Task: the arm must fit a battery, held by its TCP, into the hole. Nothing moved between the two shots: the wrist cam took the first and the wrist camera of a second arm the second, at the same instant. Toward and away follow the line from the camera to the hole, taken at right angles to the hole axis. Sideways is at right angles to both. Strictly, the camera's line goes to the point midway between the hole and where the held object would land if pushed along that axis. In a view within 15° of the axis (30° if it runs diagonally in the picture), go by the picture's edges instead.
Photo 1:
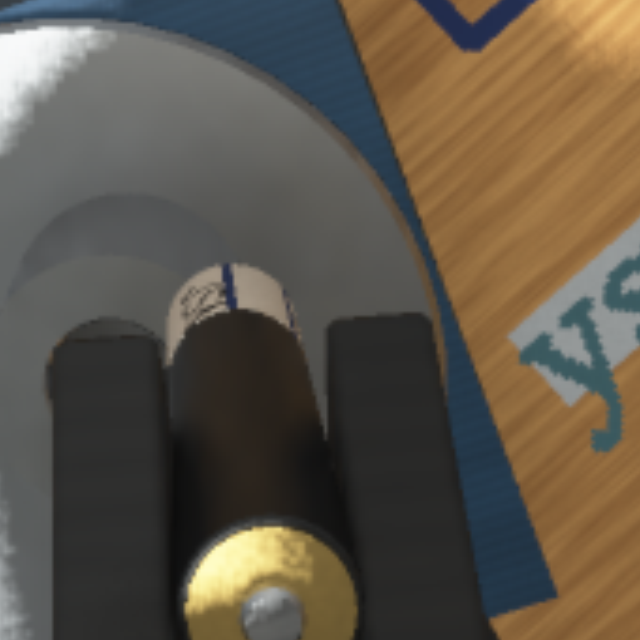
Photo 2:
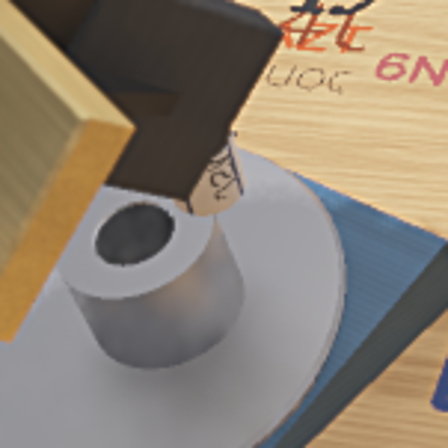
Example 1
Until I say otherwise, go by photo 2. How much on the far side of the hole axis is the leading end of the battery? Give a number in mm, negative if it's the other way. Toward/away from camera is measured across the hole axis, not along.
-9.1

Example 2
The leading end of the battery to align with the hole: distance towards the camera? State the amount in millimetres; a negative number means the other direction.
-9.1

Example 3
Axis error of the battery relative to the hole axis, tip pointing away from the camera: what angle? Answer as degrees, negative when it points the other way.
5

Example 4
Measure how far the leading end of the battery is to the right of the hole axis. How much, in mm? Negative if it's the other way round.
12.1

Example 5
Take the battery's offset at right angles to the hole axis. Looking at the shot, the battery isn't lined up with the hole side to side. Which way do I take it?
Left

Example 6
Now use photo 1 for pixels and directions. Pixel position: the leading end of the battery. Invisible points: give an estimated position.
(231,326)

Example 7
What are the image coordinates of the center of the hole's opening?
(112,385)

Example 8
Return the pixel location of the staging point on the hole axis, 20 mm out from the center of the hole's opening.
(84,498)

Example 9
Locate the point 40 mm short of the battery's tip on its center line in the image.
(266,574)

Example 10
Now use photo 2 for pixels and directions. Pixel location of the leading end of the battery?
(208,188)

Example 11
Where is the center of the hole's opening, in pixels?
(133,233)

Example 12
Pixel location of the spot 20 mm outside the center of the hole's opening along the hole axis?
(88,138)

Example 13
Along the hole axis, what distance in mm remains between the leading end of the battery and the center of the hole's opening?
11.1 mm

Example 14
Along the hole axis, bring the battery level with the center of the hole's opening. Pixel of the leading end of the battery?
(230,239)

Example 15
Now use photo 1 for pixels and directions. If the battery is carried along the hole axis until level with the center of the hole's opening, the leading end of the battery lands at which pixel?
(236,275)
